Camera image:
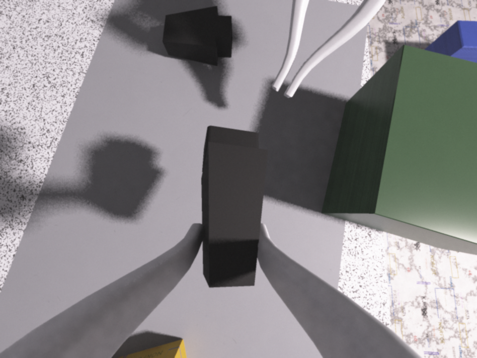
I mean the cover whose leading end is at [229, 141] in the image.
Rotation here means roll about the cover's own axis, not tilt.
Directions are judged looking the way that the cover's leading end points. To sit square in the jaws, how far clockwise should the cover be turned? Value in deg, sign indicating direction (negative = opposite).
-14
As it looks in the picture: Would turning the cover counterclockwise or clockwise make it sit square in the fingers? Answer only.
counterclockwise
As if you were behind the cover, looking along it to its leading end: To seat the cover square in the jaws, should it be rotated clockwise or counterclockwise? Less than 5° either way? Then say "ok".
counterclockwise
